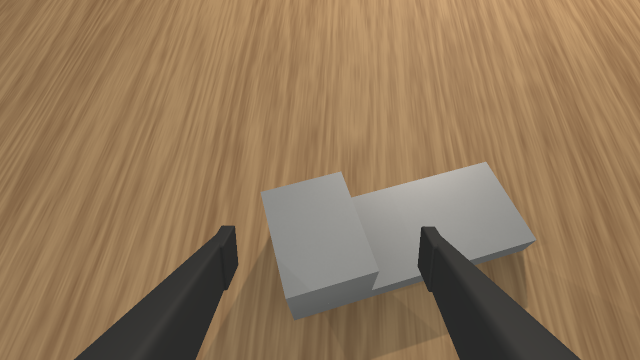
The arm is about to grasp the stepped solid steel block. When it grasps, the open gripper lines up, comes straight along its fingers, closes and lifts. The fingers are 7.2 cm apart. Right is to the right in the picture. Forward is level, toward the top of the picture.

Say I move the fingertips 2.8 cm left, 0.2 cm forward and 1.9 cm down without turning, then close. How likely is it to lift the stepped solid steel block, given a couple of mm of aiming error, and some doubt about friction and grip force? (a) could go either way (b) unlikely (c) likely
b
